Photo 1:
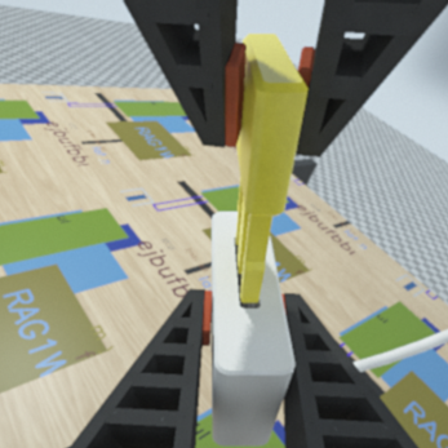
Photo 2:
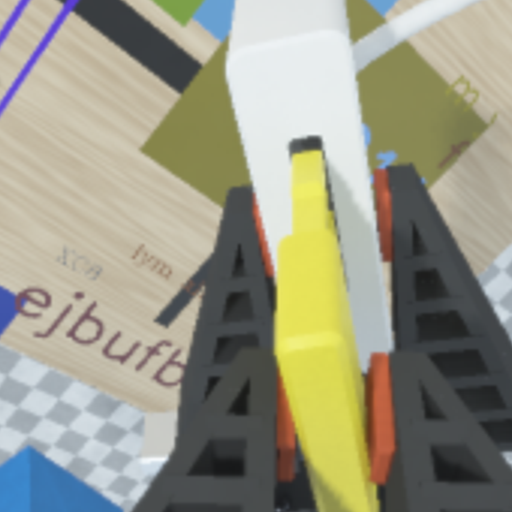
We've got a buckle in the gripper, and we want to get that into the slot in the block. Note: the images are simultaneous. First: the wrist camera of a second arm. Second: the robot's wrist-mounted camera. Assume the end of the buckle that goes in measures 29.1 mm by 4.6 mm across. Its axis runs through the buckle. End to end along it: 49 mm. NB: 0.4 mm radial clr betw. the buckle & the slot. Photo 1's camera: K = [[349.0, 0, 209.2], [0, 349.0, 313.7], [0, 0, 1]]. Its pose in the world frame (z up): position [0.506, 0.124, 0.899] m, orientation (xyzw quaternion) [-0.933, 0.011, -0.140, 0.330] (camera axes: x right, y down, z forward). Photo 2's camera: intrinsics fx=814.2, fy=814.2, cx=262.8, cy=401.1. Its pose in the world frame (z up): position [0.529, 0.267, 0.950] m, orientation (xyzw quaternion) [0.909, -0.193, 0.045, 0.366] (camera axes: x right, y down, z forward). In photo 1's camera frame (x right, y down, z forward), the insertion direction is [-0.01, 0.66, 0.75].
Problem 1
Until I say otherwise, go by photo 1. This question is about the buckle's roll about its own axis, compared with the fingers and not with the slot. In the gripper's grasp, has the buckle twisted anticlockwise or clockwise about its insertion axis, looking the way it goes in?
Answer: Anticlockwise
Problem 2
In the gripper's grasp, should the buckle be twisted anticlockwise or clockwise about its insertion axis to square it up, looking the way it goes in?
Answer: Clockwise
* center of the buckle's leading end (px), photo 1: (246, 268)
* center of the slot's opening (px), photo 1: (246, 268)
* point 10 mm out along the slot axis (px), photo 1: (249, 239)
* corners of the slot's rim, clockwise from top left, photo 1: (233, 236), (251, 236), (261, 308), (239, 308)
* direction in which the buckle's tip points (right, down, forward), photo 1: [-0.01, 0.66, 0.75]
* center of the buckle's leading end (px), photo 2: (320, 226)
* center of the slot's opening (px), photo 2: (320, 222)
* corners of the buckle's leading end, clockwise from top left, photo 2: (291, 155), (321, 149), (346, 289), (319, 293)
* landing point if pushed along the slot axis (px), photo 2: (320, 224)
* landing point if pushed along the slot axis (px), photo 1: (245, 269)
